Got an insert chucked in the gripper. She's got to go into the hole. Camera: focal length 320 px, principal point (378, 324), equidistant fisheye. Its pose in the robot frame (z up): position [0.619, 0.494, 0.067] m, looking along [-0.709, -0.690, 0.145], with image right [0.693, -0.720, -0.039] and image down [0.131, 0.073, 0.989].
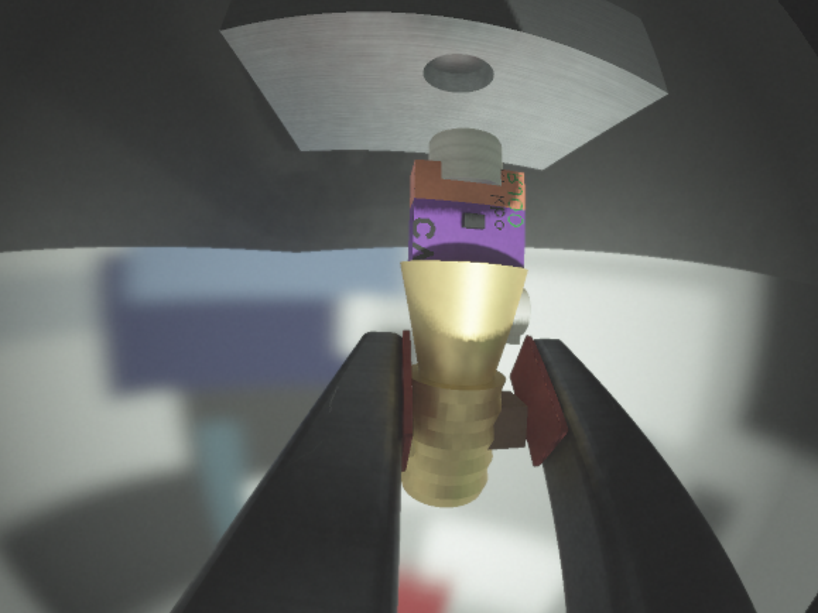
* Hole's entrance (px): (458, 74)
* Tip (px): (465, 143)
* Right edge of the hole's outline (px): (494, 75)
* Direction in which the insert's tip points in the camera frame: [0.04, -0.99, -0.14]
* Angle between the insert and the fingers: 59°
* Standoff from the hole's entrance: 19 mm
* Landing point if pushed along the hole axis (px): (461, 63)

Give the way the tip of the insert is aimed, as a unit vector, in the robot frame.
[0.00, 0.00, -1.00]

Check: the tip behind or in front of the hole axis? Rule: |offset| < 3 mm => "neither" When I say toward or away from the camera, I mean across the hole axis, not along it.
In front

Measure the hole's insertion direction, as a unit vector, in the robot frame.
[0.00, 0.00, -1.00]
